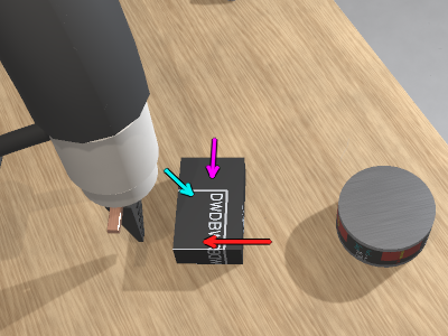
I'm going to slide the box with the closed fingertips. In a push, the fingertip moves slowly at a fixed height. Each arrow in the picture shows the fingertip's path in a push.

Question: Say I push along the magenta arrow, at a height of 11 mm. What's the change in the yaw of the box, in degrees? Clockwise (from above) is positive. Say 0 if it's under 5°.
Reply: 0

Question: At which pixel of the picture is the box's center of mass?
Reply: [211, 209]

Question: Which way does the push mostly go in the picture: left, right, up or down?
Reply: down

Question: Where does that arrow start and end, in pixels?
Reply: From [214, 139] to [212, 176]
